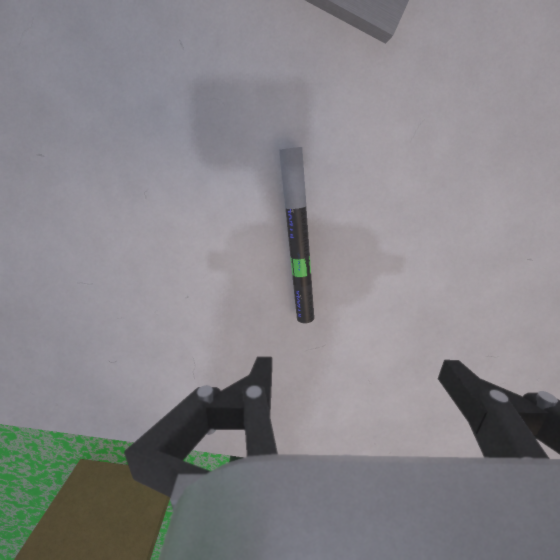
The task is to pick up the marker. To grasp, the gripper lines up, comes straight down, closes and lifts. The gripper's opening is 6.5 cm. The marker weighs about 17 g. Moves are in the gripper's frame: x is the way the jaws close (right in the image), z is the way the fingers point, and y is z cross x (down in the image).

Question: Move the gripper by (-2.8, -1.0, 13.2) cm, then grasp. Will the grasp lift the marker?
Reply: Yes.

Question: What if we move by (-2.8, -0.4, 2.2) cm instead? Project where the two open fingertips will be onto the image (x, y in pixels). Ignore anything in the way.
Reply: (212, 325) and (356, 327)

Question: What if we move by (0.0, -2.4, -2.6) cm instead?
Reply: (269, 364) and (516, 368)
